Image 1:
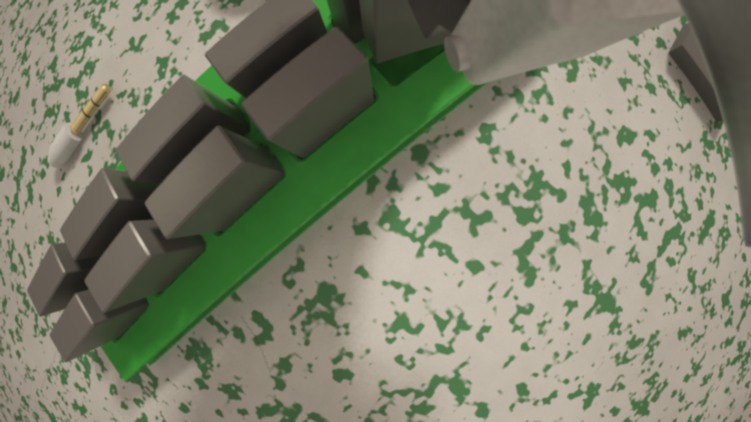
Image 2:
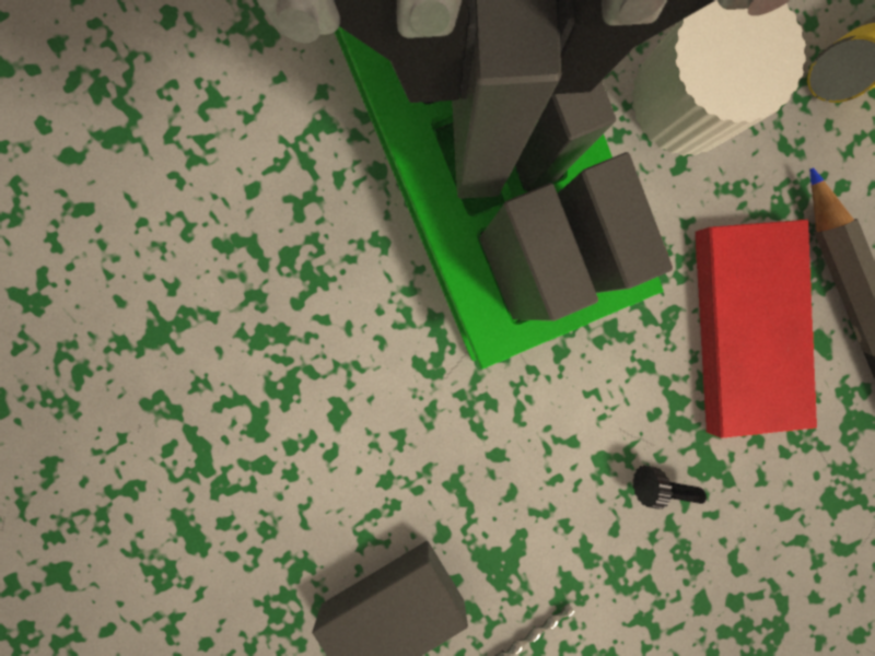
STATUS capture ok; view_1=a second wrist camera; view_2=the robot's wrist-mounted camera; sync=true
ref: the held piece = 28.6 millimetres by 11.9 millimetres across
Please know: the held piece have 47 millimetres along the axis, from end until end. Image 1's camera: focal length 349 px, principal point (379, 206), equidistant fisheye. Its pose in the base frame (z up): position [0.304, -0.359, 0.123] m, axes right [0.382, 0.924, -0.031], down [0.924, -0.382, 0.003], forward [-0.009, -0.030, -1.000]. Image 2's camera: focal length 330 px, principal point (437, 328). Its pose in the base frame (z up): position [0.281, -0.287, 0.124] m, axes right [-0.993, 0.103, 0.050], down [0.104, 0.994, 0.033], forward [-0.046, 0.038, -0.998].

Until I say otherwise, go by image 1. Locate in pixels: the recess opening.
(415, 43)
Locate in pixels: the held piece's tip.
(415, 32)
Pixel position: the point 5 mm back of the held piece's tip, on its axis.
(417, 25)
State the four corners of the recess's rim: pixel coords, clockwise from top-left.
(364, 55), (436, 5), (464, 33), (392, 85)
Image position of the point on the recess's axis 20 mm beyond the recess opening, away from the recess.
(420, 9)
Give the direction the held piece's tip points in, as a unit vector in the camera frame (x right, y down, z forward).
[0.00, -0.05, 1.00]
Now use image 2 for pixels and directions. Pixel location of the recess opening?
(471, 160)
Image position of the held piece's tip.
(475, 145)
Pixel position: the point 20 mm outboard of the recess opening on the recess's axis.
(484, 121)
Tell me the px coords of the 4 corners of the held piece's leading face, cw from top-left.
(453, 95), (492, 93), (497, 194), (459, 197)
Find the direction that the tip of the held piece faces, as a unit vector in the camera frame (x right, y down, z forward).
[0.00, -0.05, 1.00]
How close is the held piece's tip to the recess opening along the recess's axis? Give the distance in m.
0.0076 m
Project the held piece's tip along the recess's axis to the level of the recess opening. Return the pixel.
(471, 158)
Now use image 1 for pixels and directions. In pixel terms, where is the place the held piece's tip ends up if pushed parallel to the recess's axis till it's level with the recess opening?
(414, 43)
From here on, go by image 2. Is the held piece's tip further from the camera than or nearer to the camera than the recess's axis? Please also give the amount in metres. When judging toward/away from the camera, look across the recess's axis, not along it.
Further, 0.0005 m
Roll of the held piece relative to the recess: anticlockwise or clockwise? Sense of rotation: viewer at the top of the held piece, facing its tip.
Clockwise
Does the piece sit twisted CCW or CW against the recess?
It sits twisted 20° CW.
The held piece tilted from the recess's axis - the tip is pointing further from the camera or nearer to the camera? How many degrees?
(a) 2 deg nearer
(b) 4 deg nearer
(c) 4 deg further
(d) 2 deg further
d
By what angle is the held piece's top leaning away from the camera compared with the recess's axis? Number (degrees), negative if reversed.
-2
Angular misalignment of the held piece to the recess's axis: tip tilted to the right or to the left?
Right
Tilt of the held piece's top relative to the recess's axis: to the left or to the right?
Left
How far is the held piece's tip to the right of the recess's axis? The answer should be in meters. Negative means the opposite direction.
-0.0002
